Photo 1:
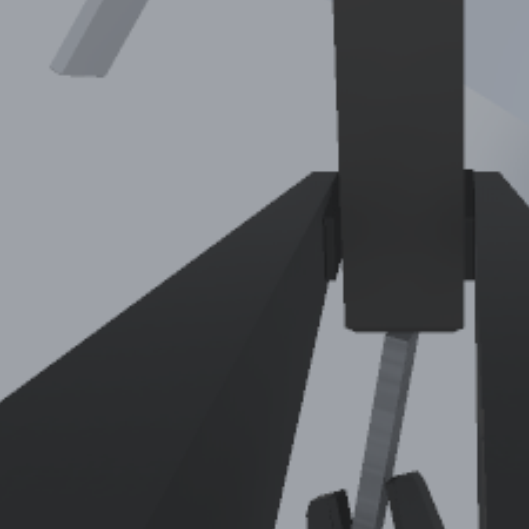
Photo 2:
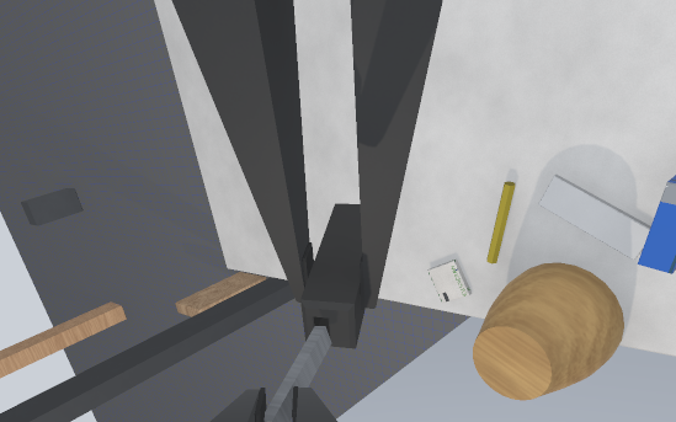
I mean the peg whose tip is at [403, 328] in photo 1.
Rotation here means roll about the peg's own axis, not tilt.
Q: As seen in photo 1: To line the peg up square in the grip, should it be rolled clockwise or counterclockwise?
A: Counterclockwise
